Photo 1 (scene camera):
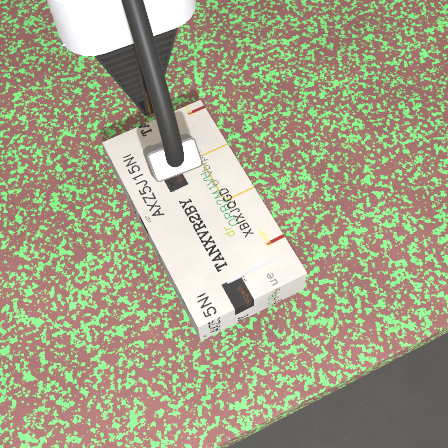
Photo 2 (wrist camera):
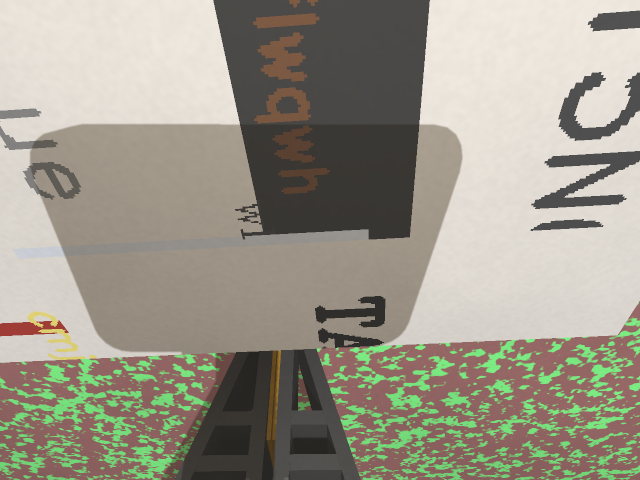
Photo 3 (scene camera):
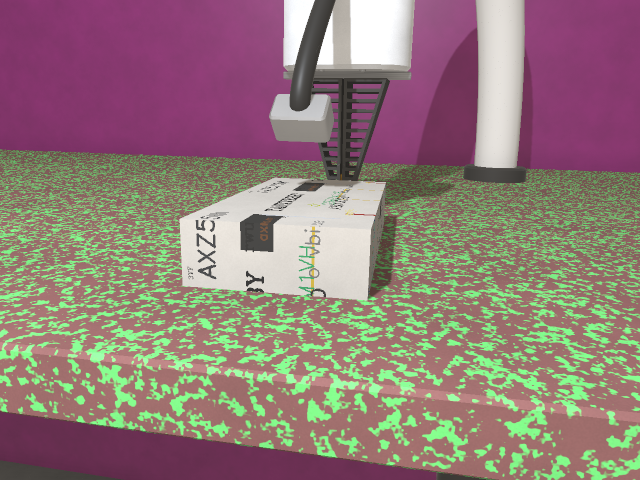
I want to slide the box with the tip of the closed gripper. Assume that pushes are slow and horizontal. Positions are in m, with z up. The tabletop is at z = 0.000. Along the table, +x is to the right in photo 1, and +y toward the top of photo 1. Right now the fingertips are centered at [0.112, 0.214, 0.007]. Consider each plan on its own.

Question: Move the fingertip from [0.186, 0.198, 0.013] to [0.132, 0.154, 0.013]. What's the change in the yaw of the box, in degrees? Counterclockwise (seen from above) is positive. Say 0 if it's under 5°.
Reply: 26

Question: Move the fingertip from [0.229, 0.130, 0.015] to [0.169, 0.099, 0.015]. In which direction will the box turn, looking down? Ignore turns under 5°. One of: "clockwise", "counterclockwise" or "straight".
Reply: straight

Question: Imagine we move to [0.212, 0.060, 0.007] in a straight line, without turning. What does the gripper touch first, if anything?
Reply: The box

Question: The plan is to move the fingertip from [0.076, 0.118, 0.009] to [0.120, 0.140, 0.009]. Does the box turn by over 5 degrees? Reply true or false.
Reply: true

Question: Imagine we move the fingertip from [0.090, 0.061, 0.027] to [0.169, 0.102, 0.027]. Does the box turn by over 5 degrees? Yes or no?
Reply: No

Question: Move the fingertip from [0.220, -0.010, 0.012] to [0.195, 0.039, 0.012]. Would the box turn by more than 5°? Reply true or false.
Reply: false

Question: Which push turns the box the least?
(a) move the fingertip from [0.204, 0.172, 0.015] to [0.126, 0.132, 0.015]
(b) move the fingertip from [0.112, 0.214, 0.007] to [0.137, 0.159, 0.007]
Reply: (b)

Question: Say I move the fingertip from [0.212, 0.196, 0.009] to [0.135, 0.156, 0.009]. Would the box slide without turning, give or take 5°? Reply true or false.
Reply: false

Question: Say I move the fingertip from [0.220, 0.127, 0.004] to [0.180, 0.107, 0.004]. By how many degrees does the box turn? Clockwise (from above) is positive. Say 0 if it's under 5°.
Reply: 0

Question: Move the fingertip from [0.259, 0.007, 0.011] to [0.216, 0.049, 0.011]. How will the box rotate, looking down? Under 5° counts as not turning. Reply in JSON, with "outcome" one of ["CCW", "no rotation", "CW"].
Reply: {"outcome": "no rotation"}

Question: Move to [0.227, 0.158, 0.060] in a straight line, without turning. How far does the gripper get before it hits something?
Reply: About 0.034 m
